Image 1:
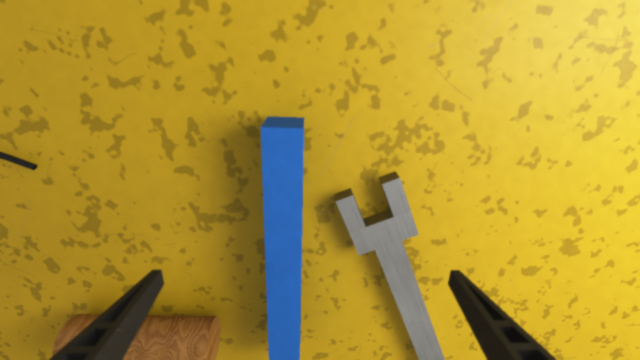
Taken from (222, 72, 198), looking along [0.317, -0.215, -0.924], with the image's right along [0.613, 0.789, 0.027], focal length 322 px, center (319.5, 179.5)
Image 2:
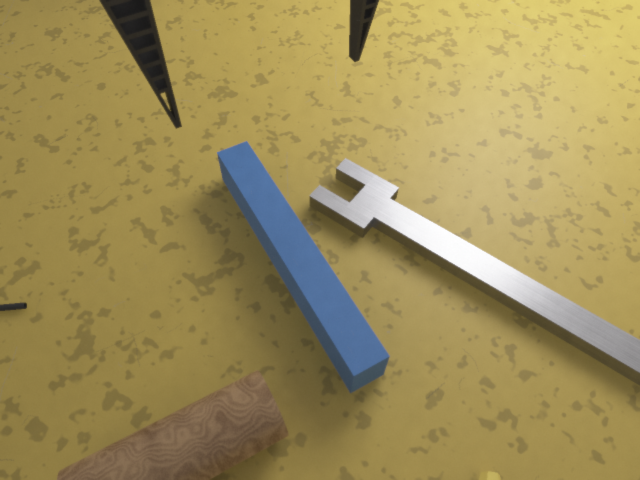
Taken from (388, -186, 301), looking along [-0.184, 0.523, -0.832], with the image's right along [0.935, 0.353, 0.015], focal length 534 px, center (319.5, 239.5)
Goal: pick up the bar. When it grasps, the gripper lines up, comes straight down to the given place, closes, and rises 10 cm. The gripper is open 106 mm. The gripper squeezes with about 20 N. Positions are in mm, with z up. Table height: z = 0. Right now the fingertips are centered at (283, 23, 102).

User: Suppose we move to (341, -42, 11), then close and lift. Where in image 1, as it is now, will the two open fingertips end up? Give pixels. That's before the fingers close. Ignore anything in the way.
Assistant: (215, 290) and (360, 289)

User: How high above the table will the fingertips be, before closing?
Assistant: 11 mm

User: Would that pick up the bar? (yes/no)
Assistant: yes

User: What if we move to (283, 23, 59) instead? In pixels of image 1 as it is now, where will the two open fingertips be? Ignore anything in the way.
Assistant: (200, 219) and (415, 220)

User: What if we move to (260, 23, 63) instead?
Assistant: (159, 187) and (391, 189)

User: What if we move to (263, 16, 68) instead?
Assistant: (150, 206) and (386, 208)
